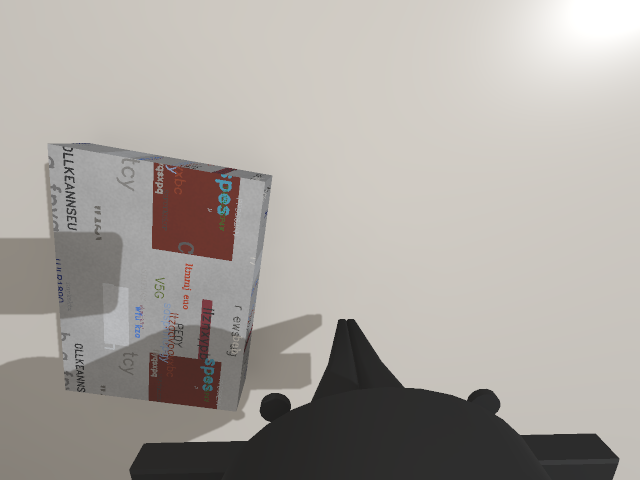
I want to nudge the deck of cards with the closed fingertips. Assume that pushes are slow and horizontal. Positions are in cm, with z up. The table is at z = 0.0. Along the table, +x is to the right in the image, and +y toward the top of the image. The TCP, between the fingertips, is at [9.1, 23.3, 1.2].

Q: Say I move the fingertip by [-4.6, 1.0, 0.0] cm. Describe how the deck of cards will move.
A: It slides along with almost no turn.

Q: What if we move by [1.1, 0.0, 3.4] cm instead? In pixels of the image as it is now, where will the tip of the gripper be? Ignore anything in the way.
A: [405, 400]

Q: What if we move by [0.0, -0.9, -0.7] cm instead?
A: [343, 334]

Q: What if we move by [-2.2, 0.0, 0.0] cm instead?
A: [281, 325]

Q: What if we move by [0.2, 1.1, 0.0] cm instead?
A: [353, 294]
